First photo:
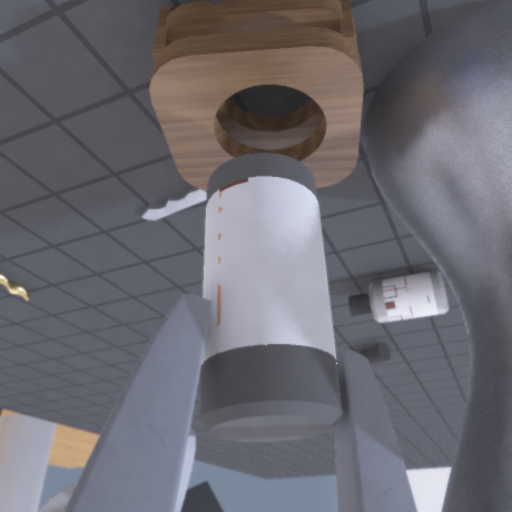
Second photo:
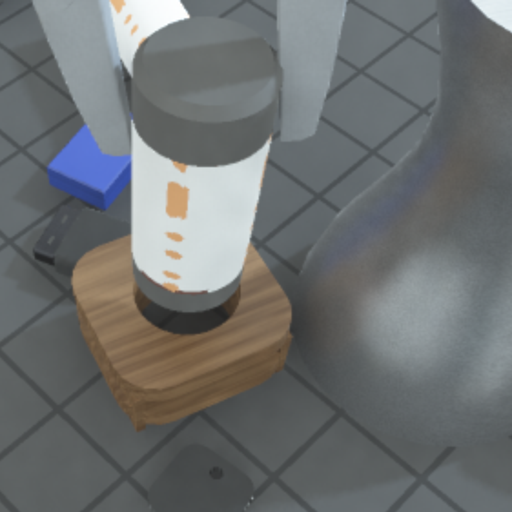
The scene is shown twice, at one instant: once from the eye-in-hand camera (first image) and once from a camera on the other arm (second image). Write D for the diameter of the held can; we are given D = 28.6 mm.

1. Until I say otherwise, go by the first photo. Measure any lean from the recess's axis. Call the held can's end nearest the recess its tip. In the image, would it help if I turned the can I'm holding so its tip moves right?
Yes

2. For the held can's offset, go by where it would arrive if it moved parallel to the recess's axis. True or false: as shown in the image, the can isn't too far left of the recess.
False

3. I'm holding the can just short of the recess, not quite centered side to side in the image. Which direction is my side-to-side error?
Leftward.

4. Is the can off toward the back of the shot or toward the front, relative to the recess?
Toward the back

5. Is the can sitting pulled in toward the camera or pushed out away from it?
Pushed out away from the camera, 4.9 mm.
